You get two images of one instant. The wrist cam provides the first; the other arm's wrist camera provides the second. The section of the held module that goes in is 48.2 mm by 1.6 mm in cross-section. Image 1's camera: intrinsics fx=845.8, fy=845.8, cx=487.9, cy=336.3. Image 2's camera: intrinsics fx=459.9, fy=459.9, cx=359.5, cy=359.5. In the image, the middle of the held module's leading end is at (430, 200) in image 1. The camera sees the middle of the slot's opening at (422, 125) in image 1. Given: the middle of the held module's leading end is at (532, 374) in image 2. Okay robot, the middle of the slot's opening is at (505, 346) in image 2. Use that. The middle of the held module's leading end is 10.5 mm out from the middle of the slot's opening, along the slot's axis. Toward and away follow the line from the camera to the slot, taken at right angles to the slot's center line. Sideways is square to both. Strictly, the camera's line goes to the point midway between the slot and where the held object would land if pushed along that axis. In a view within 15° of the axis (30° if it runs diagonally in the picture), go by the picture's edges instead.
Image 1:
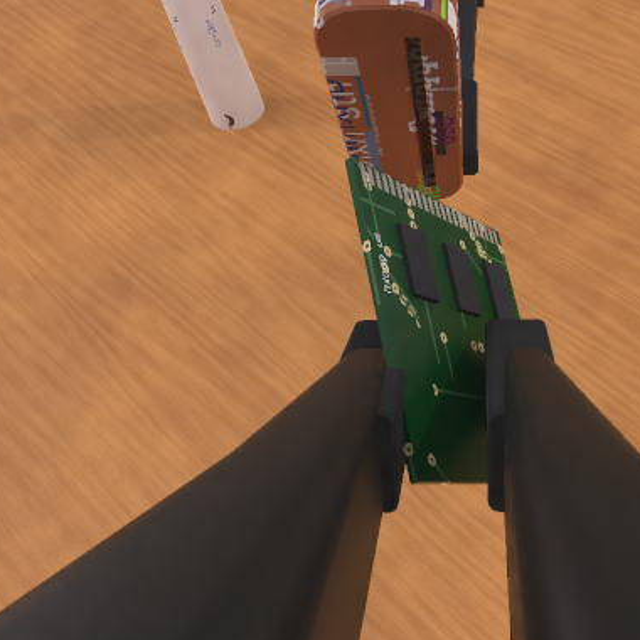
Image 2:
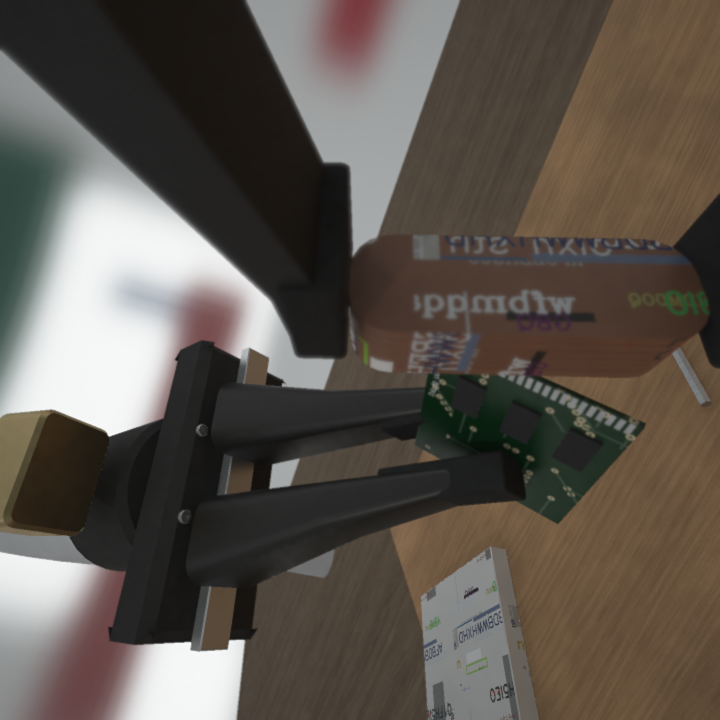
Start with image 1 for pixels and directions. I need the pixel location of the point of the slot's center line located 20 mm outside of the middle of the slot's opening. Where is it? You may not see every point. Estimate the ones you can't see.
(421, 226)

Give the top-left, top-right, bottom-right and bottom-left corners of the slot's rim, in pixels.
(403, 39), (419, 39), (436, 188), (424, 188)

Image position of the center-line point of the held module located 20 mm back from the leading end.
(453, 298)

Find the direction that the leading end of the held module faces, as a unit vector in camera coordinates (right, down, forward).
[-0.23, -0.93, 0.29]

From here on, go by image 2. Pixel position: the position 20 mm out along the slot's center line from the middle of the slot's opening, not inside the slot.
(483, 386)

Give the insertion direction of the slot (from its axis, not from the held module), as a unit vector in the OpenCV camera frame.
[-0.01, -0.46, -0.89]

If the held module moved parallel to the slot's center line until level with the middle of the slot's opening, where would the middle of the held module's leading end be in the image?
(549, 352)

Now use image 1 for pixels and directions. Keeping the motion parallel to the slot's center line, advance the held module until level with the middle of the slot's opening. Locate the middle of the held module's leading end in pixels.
(431, 150)

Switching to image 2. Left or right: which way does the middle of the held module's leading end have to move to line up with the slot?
Left

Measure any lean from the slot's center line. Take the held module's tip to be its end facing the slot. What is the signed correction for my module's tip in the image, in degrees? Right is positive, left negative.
6.8°

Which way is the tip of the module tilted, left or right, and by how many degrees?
Left, 6.8 degrees

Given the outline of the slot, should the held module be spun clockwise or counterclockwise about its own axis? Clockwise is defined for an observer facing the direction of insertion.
Clockwise

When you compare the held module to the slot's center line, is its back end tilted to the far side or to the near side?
Near side

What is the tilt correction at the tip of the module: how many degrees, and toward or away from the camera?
10.4° toward the camera

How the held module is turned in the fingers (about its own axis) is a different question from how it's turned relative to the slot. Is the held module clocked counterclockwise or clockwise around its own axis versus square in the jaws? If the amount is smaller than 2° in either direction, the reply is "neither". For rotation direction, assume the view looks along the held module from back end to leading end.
Counterclockwise

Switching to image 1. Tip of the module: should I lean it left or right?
Right.

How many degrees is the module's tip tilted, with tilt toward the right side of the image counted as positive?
-12.4°
